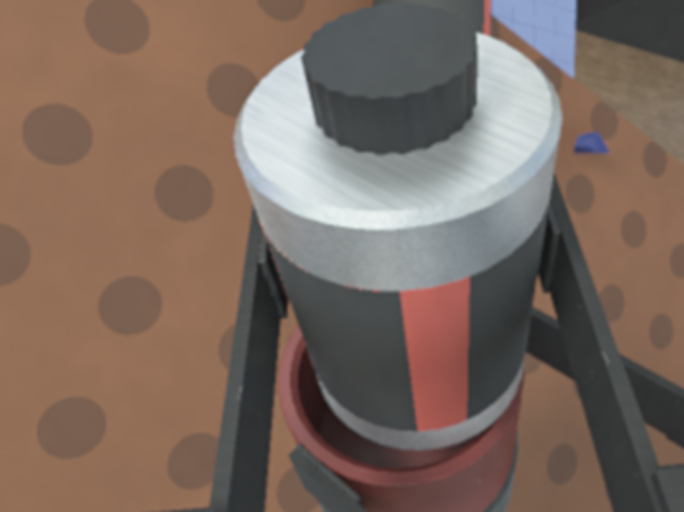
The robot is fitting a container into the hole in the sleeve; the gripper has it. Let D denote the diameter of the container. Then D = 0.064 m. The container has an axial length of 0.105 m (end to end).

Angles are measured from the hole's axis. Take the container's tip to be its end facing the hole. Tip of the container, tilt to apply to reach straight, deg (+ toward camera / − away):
2°

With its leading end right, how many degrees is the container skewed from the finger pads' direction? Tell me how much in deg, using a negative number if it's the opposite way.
0

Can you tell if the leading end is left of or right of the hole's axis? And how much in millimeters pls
6.5 mm right

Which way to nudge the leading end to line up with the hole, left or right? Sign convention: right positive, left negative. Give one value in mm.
-6.5
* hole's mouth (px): (399, 362)
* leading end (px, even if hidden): (419, 352)
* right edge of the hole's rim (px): (503, 351)
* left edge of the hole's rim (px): (296, 374)
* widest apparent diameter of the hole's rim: 210 px
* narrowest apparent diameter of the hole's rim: 181 px
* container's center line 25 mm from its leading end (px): (414, 306)
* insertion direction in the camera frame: [0.08, 0.69, 0.72]
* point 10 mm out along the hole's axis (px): (397, 345)
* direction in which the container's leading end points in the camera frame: [0.08, 0.66, 0.75]
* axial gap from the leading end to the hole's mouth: 3.0 mm
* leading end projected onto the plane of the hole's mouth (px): (419, 357)
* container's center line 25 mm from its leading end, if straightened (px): (414, 303)
